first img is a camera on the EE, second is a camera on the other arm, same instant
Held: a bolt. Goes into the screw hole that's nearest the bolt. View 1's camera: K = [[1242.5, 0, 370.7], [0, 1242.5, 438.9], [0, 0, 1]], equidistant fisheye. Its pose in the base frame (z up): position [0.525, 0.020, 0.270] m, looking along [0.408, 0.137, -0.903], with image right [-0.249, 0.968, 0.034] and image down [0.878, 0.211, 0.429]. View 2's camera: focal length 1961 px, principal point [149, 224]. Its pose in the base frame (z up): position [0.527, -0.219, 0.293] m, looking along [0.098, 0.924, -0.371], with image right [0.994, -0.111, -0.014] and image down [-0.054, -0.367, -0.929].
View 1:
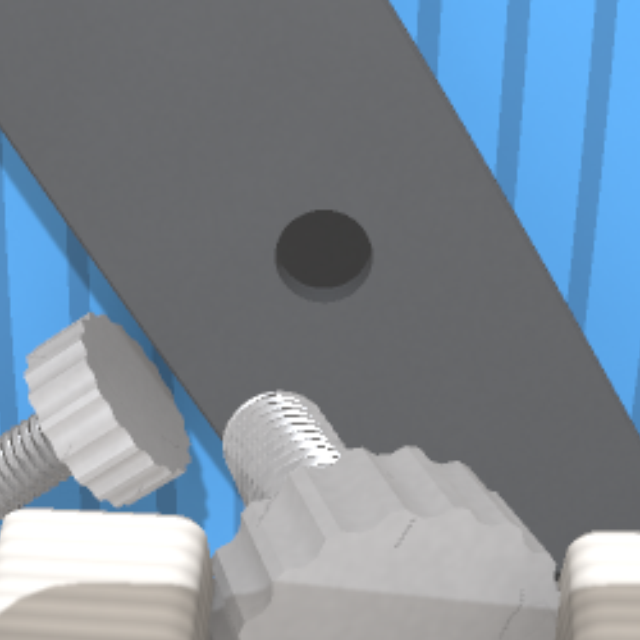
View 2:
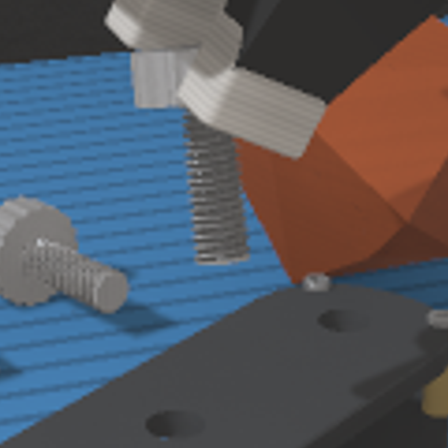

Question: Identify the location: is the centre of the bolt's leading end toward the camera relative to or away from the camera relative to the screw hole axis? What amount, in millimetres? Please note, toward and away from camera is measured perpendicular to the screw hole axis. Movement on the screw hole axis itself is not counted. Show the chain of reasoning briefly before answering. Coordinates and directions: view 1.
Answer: View 1: tip at [274, 438], screw hole at [323, 256]
View 2: tip at [223, 260], screw hole at [175, 424]
Let g be the gap along the axis, d the offset away from view 1's camera, and s the offset to the right in view 1
s ≈ -3.3 mm
In view 1 it looks 13.1 mm out along the axis: 0.29 g + 0.96 d + 0.05 s = 13.1
In view 2 it looks 22.2 mm out along the axis: 0.89 g + 0.14 d + 0.44 s = 22.2
Solving: g = 25.6 mm, d = 6.1 mm
=> Away, 6.1 mm

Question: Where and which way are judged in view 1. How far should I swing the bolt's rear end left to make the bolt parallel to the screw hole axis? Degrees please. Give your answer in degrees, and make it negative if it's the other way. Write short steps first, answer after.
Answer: Tip at [274, 438]
20 mm back along its center line: [354, 579]
If it were straight, that would be at [262, 587]
The difference has a component of 92.2 px right
At about 17.19 px/mm, that's 92.2 / 17.19 = 5.4 mm
Its rear end leans asin(5.4 / 20) = 16° that way, so its tip points left
=> 16

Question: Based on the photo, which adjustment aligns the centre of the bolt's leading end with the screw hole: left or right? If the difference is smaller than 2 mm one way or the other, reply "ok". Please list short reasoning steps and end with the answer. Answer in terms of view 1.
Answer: Tip at [274, 438], screw hole at [323, 256]
Gap along the axis ≈ 25.7 mm
Pushed straight in, it lands at [284, 317]
Its miss has a component of 36.2 px left
Scale that way ≈ 11.07 px/mm
Offset = 36.2 / 11.07 = 3.3 mm
=> Right
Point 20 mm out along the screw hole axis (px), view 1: [323, 335]
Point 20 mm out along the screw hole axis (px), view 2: [174, 295]
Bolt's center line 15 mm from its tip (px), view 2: [211, 151]
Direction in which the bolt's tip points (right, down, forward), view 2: [0.11, 0.99, 0.12]
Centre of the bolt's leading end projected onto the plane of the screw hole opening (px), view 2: [223, 428]
